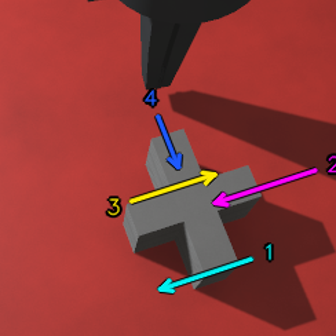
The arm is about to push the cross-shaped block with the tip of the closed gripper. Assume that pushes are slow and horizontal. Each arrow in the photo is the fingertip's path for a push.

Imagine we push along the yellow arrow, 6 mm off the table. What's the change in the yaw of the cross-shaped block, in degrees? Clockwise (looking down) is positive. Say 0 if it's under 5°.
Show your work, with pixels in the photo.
The push goes from [131, 201] to [214, 174].
In the photo, it goes mostly right.
The center of mass is at [188, 210]. Projected to the push's height, it's at [185, 217].
The push's line passes above the center of mass.
Pushing right, above the center of mass, turns it clockwise.
Answer: 43
